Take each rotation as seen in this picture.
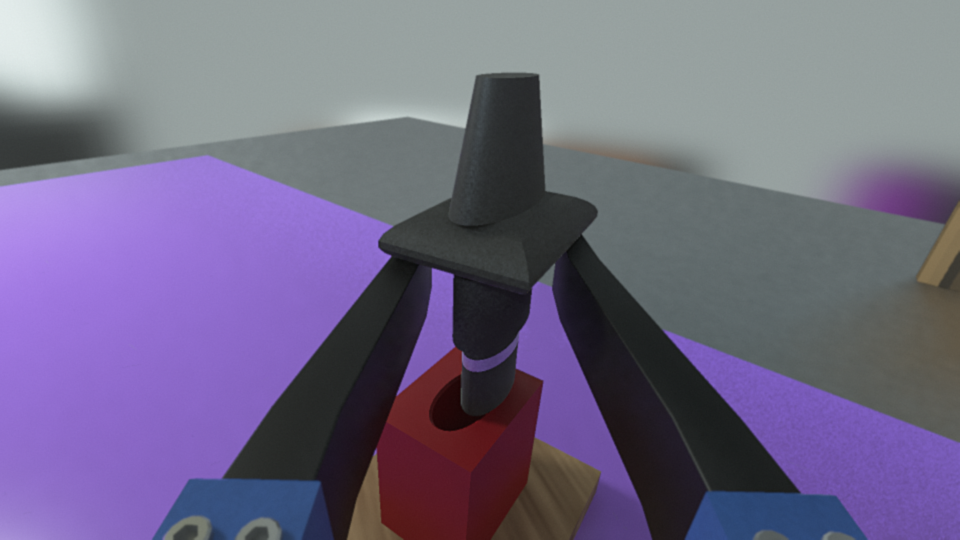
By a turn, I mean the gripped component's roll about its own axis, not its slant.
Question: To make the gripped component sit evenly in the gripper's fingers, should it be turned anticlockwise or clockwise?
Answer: anticlockwise
